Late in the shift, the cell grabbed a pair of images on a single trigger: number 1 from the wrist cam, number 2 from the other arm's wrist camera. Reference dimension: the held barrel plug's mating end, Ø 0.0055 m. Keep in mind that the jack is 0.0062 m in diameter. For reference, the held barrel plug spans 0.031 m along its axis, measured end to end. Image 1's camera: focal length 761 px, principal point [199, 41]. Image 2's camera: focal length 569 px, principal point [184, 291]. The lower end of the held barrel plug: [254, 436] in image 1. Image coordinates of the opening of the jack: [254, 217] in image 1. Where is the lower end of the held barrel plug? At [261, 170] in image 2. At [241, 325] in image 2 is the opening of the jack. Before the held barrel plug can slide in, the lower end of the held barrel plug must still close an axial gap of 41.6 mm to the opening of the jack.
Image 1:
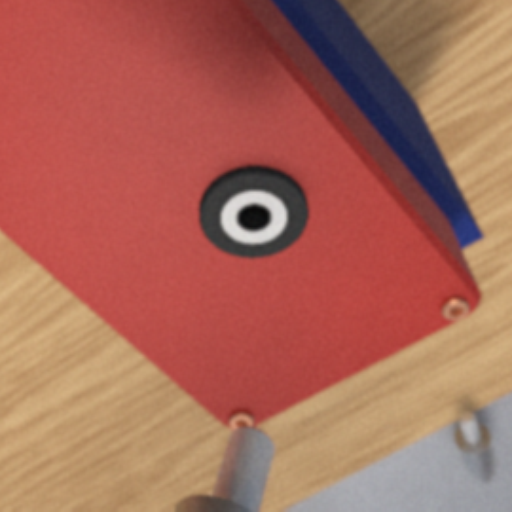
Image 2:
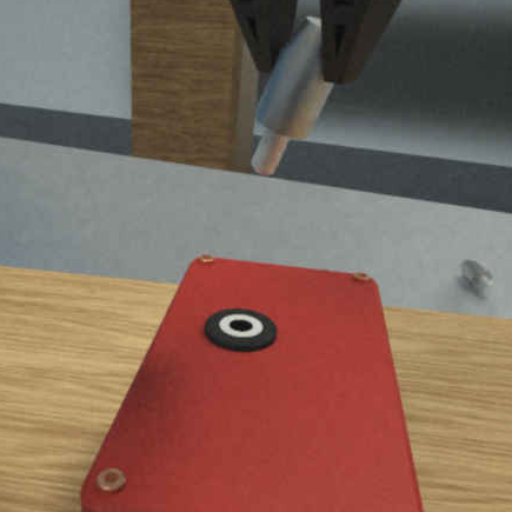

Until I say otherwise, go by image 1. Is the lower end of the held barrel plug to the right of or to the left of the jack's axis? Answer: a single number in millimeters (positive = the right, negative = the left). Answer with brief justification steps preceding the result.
Leading end at [254, 436], jack at [254, 217]
Gap along the axis ≈ 41.6 mm
Pushed straight in, it lands at [237, 211]
Its miss has a component of 16.3 px to the left
Scale that way ≈ 5.92 px/mm
Offset = 16.3 / 5.92 = 2.8 mm
Answer: -2.8
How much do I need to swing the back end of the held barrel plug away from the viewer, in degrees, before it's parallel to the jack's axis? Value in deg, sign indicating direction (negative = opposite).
-4
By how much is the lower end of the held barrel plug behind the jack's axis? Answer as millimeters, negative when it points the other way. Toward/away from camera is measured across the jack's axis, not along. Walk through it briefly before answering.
Image 1: leading end at [254, 436], jack at [254, 217]
Image 2: leading end at [261, 170], jack at [241, 325]
Let g be the gap along the axis, d the offset away from image 1's camera, and s the offset to the right in image 1
s ≈ -2.8 mm
In image 1 it looks 25.3 mm out along the axis: 0.64 g + 0.77 d + 0.01 s = 25.3
In image 2 it looks 34.3 mm out along the axis: 0.86 g + 0.41 d + 0.3 s = 34.3
Solving: g = 41.7 mm, d = -1.8 mm
Answer: -1.8
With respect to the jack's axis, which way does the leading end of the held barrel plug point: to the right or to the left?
right
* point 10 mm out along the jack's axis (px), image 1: [258, 258]
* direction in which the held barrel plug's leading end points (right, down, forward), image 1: [0.31, -0.50, 0.81]
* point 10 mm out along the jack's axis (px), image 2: [244, 291]
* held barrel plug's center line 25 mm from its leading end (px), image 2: [311, 58]
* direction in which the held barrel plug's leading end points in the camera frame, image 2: [-0.31, 0.74, 0.60]
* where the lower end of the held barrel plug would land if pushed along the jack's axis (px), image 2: [245, 331]
